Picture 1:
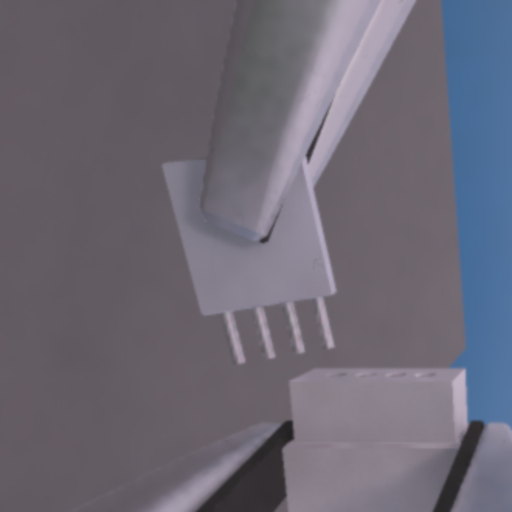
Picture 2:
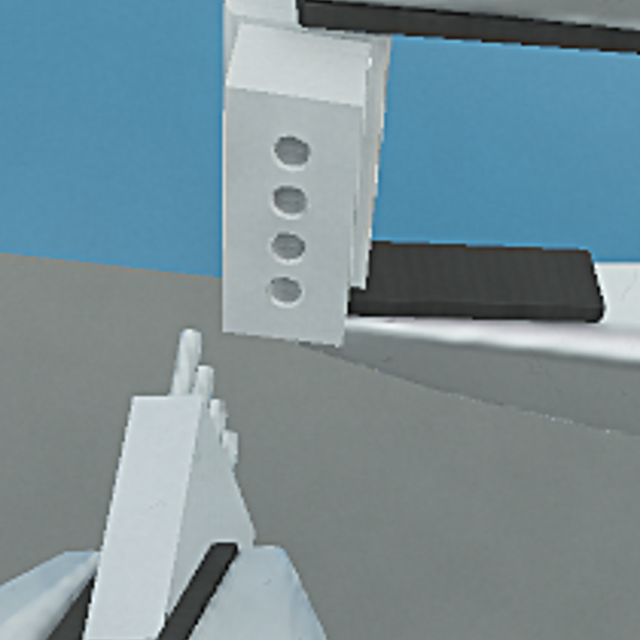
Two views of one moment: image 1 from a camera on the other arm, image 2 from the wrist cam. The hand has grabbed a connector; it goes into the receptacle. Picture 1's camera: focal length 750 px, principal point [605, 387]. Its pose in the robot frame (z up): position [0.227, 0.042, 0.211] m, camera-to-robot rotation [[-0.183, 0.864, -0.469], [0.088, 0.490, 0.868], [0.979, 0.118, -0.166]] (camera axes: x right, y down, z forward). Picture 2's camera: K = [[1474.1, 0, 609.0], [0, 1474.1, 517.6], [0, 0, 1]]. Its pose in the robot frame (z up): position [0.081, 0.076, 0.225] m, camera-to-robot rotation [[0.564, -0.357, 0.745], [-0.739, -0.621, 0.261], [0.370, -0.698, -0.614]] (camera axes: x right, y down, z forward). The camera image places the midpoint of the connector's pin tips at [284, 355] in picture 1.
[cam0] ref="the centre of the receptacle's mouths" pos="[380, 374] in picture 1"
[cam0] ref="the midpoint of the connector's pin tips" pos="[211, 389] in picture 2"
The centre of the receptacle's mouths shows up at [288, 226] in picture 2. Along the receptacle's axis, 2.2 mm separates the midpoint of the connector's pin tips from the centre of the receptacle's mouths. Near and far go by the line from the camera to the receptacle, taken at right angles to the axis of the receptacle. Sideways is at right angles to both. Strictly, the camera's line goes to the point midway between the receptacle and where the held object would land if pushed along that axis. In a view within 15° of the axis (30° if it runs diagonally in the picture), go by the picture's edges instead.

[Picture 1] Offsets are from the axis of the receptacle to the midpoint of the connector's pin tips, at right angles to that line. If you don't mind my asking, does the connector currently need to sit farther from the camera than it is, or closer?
closer

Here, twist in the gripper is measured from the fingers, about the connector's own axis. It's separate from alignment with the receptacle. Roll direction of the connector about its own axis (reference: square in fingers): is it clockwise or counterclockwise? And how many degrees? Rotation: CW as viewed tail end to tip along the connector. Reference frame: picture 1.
0°

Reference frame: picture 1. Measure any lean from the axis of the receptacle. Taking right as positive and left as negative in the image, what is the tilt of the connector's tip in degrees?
8°

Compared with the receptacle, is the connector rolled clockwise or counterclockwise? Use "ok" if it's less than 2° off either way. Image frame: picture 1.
counterclockwise
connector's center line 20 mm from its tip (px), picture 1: [256, 242]
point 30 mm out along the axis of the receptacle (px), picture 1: [369, 192]
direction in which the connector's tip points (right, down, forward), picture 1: [0.14, 0.96, 0.22]
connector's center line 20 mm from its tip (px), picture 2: [182, 562]
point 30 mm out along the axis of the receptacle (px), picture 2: [246, 463]
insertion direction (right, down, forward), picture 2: [-0.04, -0.73, 0.68]
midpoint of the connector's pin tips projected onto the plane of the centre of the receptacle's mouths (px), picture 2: [214, 374]
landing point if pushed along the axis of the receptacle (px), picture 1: [285, 367]

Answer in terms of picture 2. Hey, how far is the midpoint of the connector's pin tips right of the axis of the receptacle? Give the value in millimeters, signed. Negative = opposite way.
-4.0

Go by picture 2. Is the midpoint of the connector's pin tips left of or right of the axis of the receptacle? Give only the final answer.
left
